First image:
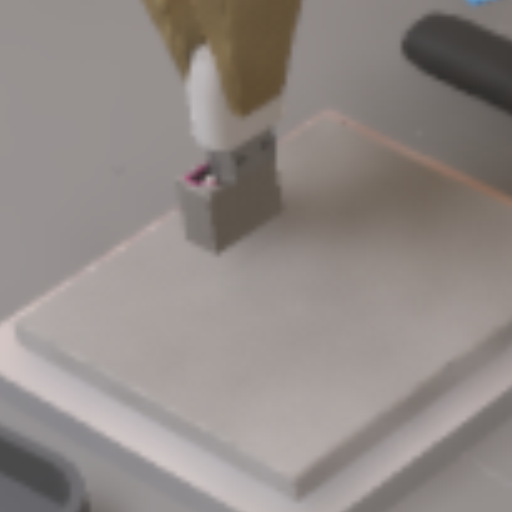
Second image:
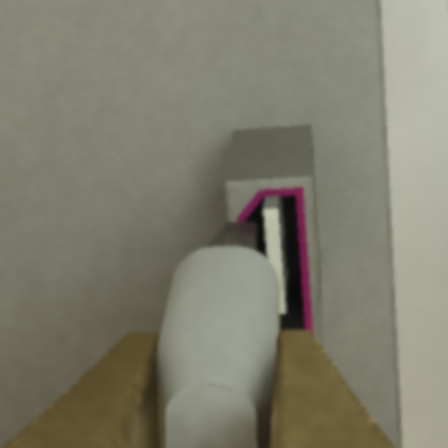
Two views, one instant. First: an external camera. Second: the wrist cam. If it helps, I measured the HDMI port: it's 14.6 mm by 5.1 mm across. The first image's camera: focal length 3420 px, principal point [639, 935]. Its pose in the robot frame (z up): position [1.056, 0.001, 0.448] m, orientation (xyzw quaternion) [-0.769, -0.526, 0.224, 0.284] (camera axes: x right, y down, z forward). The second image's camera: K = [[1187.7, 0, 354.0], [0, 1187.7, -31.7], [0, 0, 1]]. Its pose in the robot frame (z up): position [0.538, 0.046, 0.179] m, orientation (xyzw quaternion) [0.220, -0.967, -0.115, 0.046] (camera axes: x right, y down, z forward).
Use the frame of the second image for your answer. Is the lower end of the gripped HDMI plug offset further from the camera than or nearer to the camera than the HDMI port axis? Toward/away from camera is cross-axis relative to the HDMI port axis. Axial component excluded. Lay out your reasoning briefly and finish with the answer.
The second image: tip at [233, 287], HDMI port at [274, 265]
The first image: tip at [247, 167], HDMI port at [225, 165]
Let g be the gap along the axis, d the offset away from the second image's camera, and s the offset to the right in the second image
s ≈ -3.8 mm
In the second image it looks 2.2 mm out along the axis: 0.47 g + 0.88 d + 0.03 s = 2.2
In the first image it looks -0.9 mm out along the axis: 0.83 g + 0.28 d + 0.49 s = -0.9
Solving: g = 0.3 mm, d = 2.5 mm
Final answer: further
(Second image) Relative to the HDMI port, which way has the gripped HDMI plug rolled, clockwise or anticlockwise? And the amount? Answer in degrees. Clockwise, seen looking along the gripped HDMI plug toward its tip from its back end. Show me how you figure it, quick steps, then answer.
Across its tip, its midline runs from [210, 287] to [256, 287]
Matched to the HDMI port, that would run from [210, 289] to [256, 286]
So it's rolled about 3° clockwise
Final answer: clockwise, 3 degrees
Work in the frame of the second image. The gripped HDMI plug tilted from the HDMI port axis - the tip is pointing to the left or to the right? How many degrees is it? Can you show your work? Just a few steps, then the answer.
Tip at [233, 287]
20 mm back along its center line: [218, 410]
If it were straight, that would be at [218, 412]
The difference has a component of 0.5 px to the left
At about 12.47 px/mm, that's 0.5 / 12.47 = 0.0 mm
Its back end leans asin(0.0 / 20) = 0° that way
Final answer: 0 degrees
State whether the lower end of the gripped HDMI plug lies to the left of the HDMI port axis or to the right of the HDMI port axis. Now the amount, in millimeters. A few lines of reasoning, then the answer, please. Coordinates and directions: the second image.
Tip at [233, 287], HDMI port at [274, 265]
Gap along the axis ≈ 0.2 mm
Pushed straight in, it lands at [233, 286]
Its miss has a component of 38.9 px to the left
Scale that way ≈ 10.35 px/mm
Offset = 38.9 / 10.35 = 3.8 mm
Final answer: left, 3.8 mm
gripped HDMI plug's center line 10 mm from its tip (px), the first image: [240, 122]
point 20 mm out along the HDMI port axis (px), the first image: [210, 73]
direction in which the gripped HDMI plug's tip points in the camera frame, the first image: [0.05, 0.67, 0.74]
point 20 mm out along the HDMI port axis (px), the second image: [267, 386]
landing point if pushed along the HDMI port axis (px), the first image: [247, 168]
